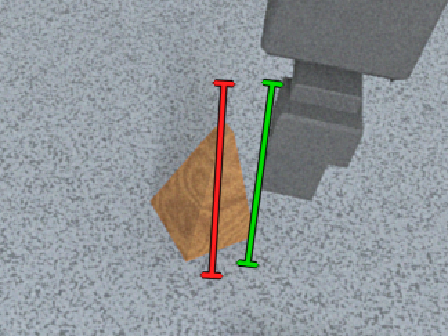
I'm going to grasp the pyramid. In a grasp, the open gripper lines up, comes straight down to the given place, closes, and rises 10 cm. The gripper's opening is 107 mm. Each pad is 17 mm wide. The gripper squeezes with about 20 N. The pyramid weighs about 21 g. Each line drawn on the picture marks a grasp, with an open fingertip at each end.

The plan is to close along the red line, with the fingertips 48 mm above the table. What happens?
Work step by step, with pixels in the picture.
Open fingertips: [211, 275] and [223, 83]
Way in: clear.
The fingers overlap it by 16 mm from their tips.
Width at the pads: 17 mm
Once gripped, the pads press on it about 20° from head-on.
Weight: about 21 g
Center of mass: [207, 195], 0 mm horizontally from the middle of where it's gripped
The pads can hold that.
Answer: It's held firmly, and lifts cleanly.
